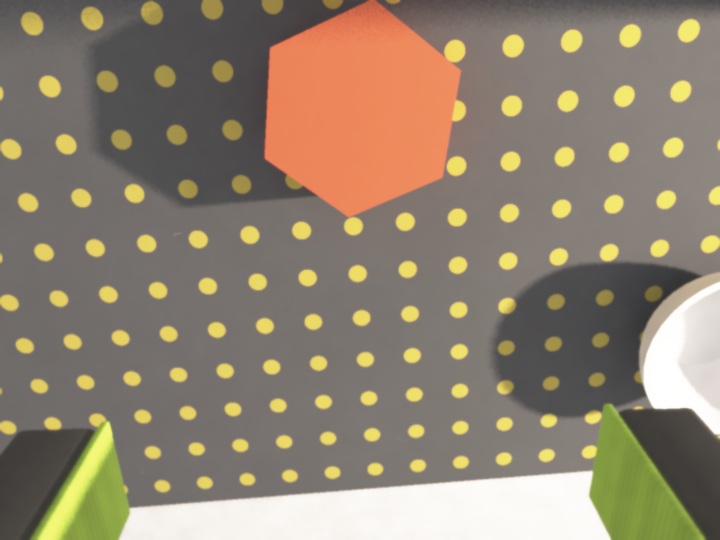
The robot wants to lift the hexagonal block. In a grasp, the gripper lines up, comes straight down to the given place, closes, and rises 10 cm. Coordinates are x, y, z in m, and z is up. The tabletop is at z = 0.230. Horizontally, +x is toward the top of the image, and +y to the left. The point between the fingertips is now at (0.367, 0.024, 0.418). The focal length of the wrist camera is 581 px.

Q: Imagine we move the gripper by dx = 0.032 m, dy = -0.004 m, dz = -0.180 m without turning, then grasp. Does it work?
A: Yes.

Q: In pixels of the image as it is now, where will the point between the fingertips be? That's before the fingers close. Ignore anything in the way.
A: (358, 105)

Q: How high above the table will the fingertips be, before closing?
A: 0.009 m

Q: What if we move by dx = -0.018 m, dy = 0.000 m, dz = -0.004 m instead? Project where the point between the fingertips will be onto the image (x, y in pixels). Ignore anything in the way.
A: (358, 523)

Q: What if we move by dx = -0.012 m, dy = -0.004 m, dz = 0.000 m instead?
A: (379, 515)

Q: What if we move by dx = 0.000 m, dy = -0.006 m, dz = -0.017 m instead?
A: (390, 395)

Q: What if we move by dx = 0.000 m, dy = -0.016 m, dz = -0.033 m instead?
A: (428, 352)

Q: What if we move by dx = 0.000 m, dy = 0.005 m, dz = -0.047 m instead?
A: (331, 321)

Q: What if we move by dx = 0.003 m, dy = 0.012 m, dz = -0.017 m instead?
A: (294, 386)

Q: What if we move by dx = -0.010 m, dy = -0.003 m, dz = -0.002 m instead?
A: (378, 493)
